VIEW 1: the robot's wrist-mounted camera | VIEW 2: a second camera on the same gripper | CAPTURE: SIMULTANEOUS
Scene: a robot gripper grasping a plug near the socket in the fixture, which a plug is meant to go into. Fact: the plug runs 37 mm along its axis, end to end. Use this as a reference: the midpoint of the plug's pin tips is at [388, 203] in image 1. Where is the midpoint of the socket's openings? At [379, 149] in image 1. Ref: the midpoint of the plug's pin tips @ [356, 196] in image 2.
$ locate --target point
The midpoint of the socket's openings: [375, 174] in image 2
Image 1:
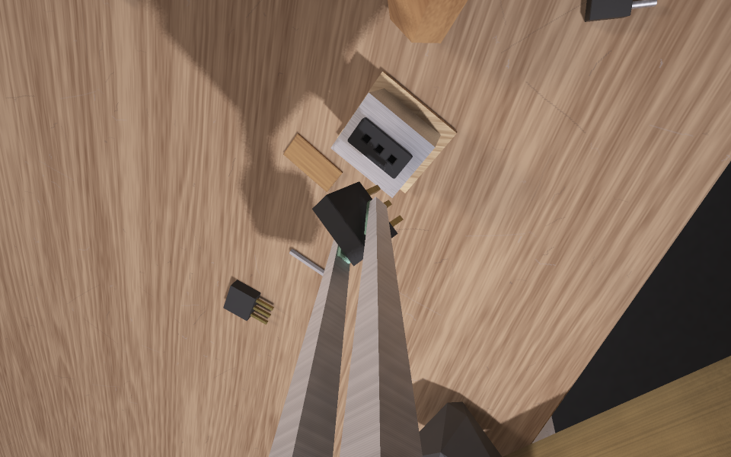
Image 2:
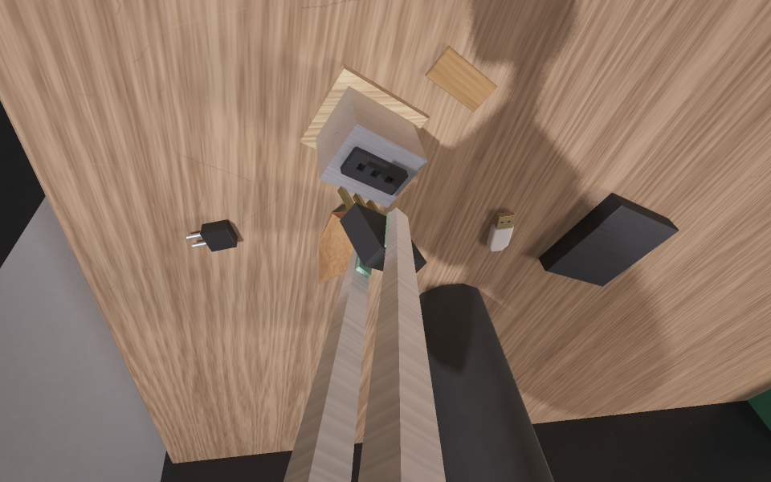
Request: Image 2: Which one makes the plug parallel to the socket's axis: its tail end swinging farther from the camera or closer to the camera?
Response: Closer

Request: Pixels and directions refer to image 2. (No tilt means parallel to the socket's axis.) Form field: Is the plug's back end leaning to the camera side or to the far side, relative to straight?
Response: The back end leans 4° to the far side.

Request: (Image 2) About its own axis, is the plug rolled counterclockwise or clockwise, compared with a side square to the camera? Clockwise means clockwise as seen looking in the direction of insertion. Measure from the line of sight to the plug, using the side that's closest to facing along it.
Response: Counterclockwise

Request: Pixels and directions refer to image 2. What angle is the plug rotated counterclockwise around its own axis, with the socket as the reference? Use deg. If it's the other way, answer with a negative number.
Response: -10

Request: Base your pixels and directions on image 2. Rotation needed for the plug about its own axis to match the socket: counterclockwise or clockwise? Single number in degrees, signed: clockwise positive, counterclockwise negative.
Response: -10

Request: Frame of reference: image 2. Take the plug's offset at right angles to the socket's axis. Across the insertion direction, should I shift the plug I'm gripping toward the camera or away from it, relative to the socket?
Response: I should shift it away from the camera.

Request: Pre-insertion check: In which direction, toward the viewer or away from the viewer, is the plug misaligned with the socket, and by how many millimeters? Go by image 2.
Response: Toward the viewer, 17 mm

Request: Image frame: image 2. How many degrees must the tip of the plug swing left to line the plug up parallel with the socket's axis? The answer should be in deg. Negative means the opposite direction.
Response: -15
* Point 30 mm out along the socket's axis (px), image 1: [363, 163]
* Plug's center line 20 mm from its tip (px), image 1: [364, 217]
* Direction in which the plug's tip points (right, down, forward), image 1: [0.50, -0.30, 0.81]
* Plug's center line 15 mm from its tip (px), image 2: [371, 221]
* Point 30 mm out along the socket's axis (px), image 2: [385, 217]
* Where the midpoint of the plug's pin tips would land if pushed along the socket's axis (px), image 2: [347, 149]
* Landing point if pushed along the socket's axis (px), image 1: [401, 182]

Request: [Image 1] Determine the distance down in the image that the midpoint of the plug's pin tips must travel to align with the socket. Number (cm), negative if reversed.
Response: -1.6
